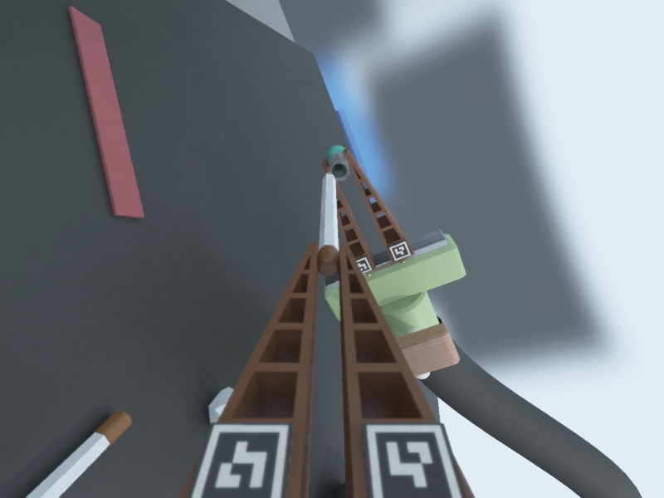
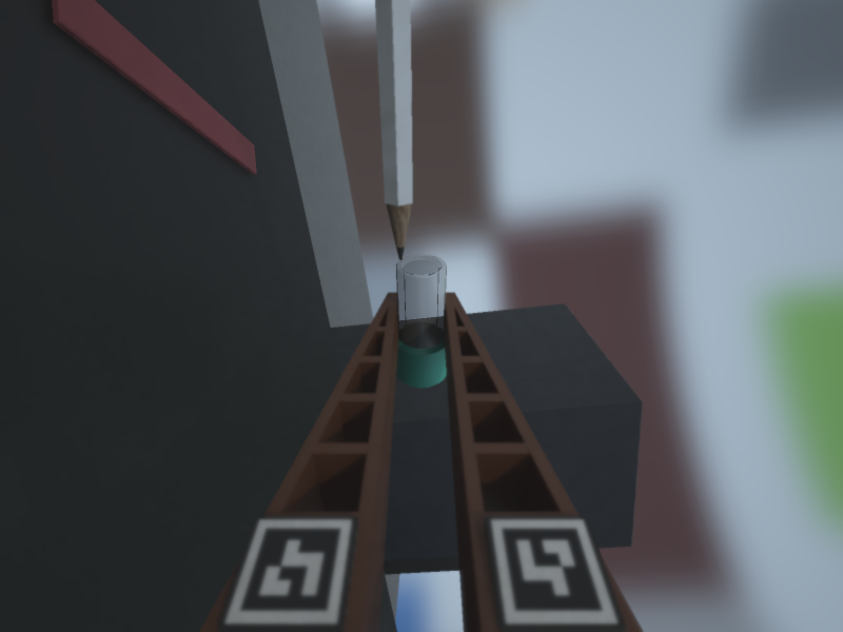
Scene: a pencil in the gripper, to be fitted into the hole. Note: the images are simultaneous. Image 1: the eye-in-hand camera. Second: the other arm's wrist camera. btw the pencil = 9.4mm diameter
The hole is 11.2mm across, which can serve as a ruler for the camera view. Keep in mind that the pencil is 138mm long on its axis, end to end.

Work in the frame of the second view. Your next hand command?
Move the pencil 6.6 mm right and 3.5 mm towards the camera. Then push it straight in.
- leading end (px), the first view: x=329, y=171
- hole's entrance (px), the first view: x=338, y=171
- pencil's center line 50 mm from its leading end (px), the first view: x=329, y=194
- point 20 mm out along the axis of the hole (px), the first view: x=339, y=179
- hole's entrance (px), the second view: x=421, y=264
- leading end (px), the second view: x=400, y=259
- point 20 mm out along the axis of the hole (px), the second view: x=421, y=203
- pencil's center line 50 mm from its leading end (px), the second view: x=395, y=85
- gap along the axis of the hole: 0.1 mm
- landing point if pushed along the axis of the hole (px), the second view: x=400, y=260
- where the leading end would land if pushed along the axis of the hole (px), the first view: x=329, y=171
